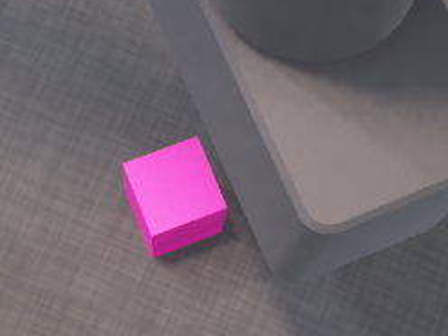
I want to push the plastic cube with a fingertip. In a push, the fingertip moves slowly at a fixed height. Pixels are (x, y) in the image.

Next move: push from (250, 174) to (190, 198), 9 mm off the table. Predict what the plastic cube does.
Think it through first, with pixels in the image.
In the image, it goes mostly left.
The center of mass is at (174, 199). Projected to the push's height, it's at (173, 205).
The push's line passes through the center of mass.
Pushing left, through the center of mass, slides it with almost no turn.
Answer: It slides along with almost no turn.
